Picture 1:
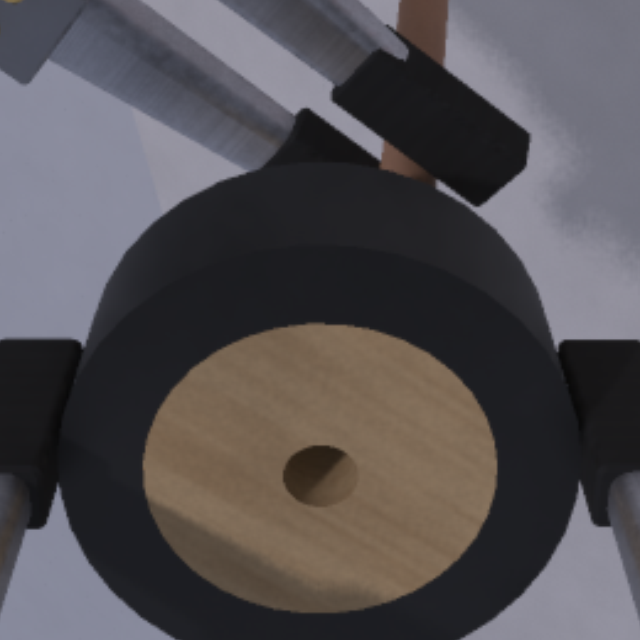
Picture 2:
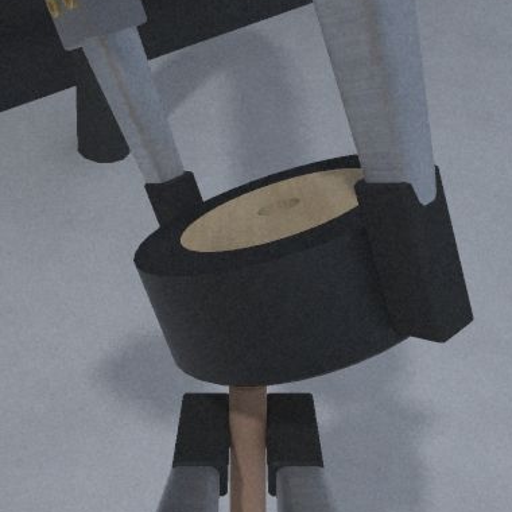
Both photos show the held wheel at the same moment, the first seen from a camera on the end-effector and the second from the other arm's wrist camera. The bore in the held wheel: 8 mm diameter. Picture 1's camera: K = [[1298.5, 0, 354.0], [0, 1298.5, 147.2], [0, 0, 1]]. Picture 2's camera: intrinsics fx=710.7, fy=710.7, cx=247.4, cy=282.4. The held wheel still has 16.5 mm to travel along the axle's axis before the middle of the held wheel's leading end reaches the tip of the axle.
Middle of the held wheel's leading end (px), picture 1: (321, 368)
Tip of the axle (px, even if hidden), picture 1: (403, 226)
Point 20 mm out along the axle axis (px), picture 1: (392, 351)
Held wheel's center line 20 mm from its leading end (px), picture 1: (320, 474)
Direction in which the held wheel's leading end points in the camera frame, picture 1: [-0.02, -0.40, 0.92]
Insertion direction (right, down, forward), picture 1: [0.09, -0.66, 0.75]
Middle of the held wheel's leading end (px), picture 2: (310, 306)
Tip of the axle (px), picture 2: (247, 383)
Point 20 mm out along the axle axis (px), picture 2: (247, 286)
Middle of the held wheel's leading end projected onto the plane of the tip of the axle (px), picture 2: (308, 388)
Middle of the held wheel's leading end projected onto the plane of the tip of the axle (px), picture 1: (335, 268)

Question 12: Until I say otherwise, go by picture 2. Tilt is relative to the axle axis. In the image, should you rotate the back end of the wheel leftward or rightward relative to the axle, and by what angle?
Rightward, 18°

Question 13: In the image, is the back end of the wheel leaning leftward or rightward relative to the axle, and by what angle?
Leftward, 18°

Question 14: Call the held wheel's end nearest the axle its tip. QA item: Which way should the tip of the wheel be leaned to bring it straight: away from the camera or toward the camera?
The tip should be leaned 6° toward the camera.

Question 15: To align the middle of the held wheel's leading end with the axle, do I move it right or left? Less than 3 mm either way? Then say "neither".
Left

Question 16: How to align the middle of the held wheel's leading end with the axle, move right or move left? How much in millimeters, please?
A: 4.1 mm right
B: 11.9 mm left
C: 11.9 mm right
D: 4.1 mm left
B

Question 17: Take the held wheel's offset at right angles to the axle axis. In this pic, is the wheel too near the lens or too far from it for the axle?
Too near

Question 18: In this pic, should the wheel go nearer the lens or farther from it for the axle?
Farther
